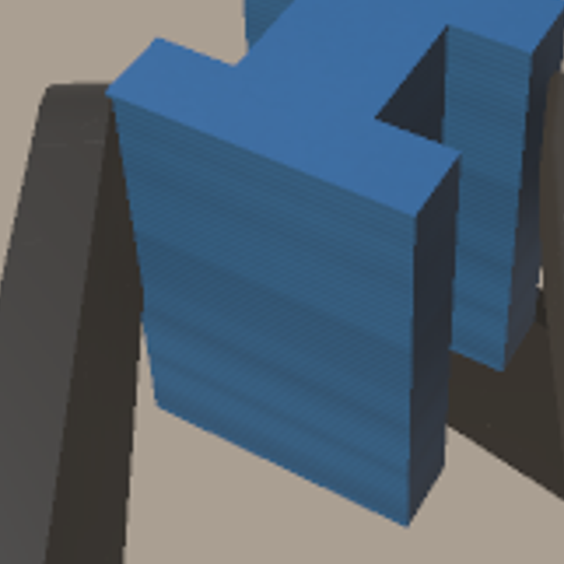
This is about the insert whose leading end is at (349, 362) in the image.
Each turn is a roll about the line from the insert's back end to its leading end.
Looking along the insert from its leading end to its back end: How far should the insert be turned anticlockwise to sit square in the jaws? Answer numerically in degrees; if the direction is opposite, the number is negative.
-30.5

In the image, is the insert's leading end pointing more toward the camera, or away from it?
Away

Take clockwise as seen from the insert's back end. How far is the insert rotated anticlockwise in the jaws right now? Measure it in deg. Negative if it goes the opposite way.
-30.5
